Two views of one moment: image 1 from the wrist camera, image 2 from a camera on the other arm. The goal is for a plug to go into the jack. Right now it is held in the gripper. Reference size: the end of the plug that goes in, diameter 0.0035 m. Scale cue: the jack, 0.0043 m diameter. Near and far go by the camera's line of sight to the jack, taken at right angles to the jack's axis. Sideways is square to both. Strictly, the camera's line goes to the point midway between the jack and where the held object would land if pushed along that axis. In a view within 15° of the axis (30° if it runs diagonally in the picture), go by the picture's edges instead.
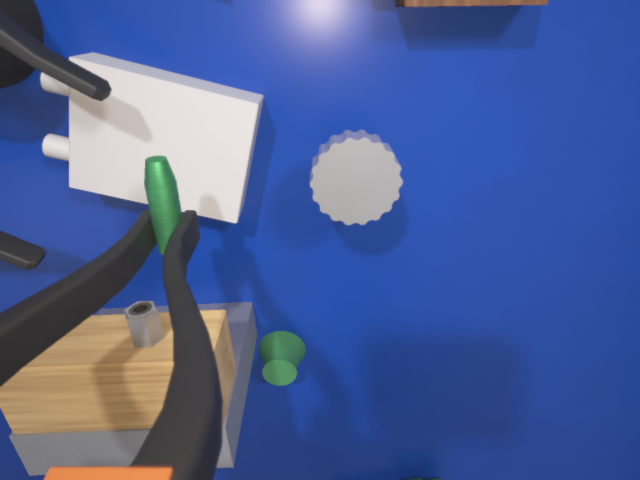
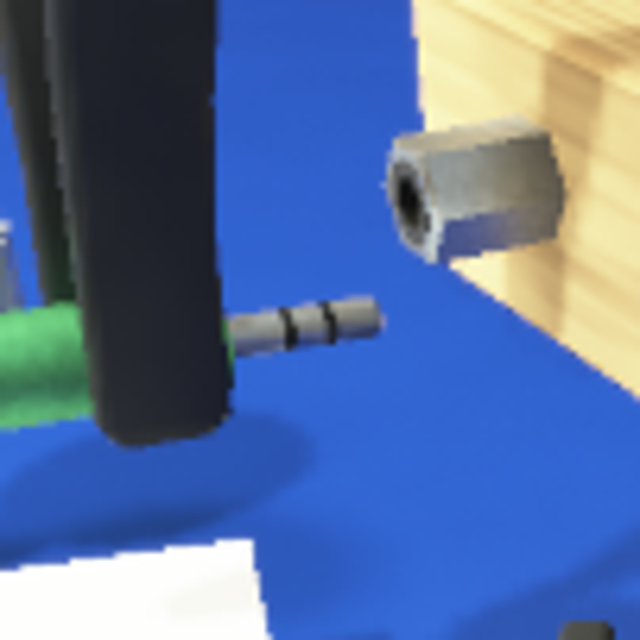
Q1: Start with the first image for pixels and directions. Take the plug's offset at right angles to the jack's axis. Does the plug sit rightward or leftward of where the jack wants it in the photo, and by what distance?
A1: Rightward, 13.1 mm
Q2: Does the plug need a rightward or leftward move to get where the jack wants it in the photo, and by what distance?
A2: Leftward, 13.1 mm
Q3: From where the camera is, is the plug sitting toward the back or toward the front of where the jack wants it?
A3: back
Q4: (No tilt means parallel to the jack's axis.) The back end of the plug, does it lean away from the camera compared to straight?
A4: No
